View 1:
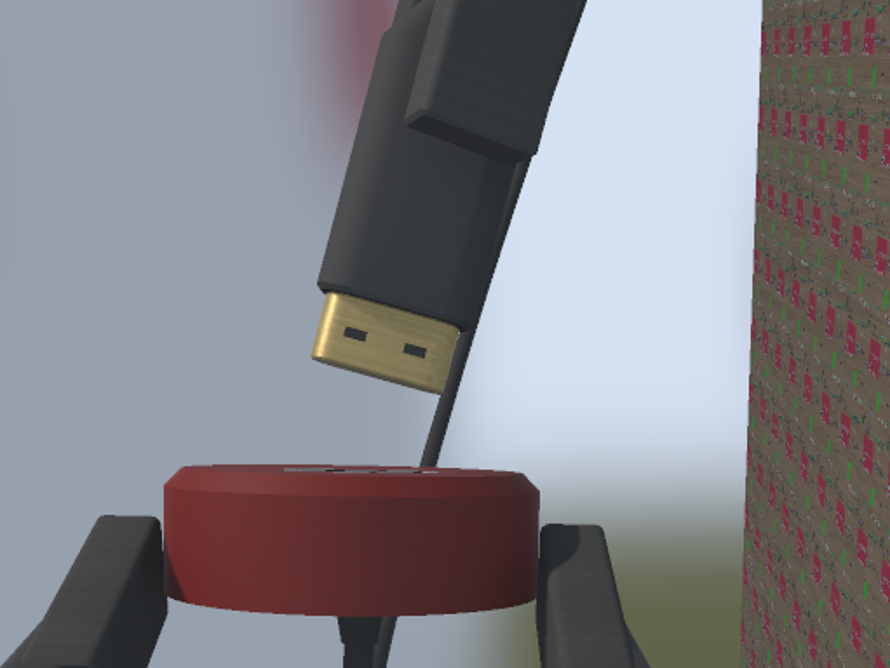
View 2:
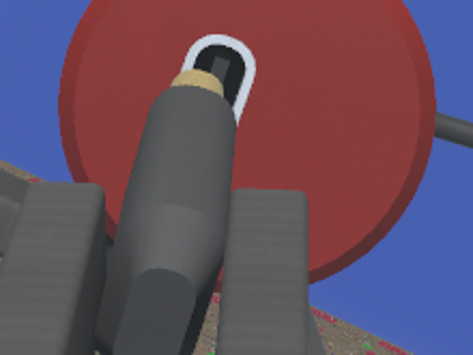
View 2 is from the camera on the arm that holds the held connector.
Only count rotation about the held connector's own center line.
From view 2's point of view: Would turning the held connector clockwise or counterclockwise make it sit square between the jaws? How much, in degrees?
counterclockwise, 15°
